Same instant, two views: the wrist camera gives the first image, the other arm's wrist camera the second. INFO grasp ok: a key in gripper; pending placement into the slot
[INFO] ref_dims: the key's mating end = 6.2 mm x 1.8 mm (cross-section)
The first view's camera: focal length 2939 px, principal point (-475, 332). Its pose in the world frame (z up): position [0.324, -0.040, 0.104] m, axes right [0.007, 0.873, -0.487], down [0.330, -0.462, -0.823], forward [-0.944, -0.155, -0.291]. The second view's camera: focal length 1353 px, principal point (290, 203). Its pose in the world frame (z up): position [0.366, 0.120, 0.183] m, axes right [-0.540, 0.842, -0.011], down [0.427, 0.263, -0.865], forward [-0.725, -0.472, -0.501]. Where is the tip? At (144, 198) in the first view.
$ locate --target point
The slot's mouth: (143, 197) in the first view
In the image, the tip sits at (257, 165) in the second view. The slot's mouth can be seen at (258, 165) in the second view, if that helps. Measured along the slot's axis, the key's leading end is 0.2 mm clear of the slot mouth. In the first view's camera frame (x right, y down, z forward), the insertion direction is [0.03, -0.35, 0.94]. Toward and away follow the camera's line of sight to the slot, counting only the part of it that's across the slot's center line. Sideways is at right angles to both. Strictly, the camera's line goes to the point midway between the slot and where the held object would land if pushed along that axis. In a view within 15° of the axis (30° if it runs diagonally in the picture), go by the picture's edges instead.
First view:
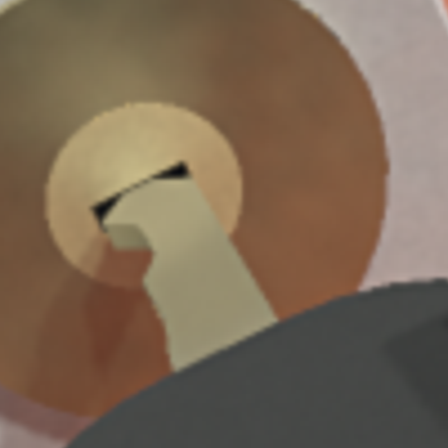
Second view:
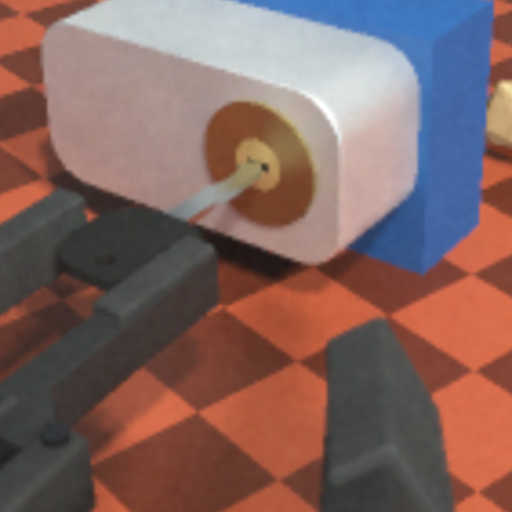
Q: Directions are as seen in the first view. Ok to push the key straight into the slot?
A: Yes. It's lined up and straight, so guide it straight in.
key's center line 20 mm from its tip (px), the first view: (203, 307)
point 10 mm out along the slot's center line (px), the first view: (171, 248)
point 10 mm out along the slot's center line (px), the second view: (230, 183)
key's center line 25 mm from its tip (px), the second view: (186, 212)
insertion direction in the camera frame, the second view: [0.58, -0.41, 0.70]
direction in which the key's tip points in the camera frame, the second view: [0.58, -0.41, 0.70]
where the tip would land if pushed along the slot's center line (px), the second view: (258, 165)
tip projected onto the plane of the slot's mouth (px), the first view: (144, 197)
